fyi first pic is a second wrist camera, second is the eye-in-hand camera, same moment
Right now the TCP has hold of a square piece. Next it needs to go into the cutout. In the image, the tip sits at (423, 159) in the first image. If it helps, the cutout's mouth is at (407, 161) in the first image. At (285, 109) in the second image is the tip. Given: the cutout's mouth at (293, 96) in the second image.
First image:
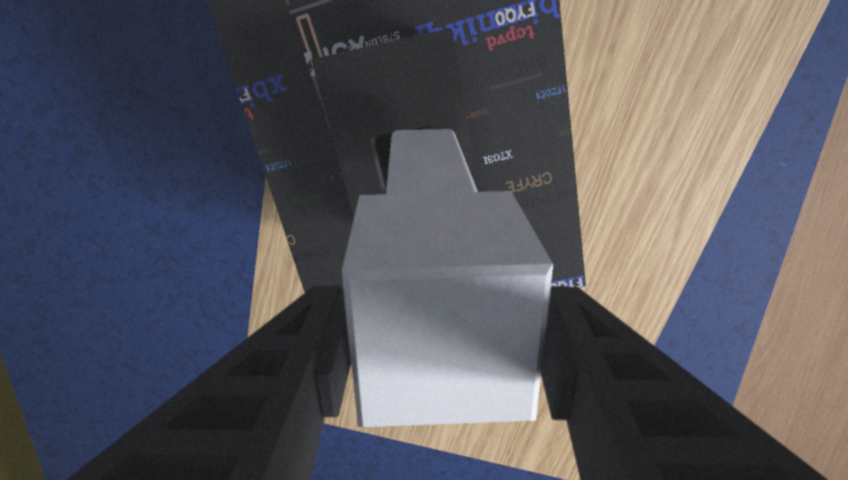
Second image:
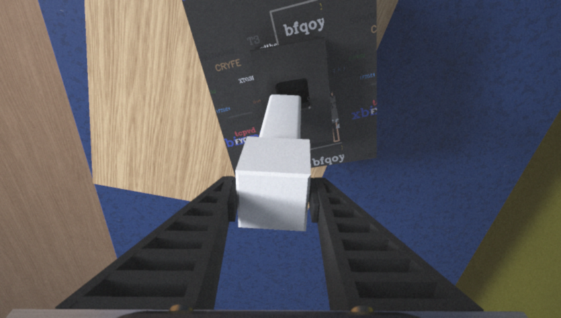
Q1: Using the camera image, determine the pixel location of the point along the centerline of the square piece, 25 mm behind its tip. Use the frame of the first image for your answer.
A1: (427, 186)
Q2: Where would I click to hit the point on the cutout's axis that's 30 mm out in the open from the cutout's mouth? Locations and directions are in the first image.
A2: (397, 186)
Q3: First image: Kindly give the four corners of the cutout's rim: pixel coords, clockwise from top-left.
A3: (372, 137), (431, 126), (442, 184), (386, 194)
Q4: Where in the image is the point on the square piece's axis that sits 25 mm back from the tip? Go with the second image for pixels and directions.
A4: (282, 126)
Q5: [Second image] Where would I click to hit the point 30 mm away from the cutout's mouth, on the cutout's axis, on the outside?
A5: (297, 116)
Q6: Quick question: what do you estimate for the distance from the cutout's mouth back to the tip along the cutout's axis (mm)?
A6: 13
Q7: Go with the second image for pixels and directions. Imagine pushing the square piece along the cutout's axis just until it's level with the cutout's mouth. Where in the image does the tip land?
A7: (284, 101)
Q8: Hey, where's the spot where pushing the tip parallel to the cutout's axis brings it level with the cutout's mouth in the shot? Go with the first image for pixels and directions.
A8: (426, 151)
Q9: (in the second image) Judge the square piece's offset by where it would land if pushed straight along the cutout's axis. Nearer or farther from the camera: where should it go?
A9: nearer
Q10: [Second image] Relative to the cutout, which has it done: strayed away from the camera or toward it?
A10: away
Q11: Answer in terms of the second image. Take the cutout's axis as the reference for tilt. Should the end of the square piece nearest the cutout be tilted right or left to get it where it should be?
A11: left
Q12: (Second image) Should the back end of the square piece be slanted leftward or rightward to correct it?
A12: It should be slanted rightward.
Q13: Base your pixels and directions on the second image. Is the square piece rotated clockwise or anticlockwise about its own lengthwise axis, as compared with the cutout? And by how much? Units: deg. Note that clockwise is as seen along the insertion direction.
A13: 11° clockwise
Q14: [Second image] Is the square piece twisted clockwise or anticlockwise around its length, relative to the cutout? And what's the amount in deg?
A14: 11° clockwise
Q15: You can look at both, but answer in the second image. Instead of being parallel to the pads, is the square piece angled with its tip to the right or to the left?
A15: right
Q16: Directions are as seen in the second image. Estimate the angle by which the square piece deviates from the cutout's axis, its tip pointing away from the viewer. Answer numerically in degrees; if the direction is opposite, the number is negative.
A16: 4
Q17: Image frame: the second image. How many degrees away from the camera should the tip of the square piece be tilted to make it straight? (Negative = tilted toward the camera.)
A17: -4°
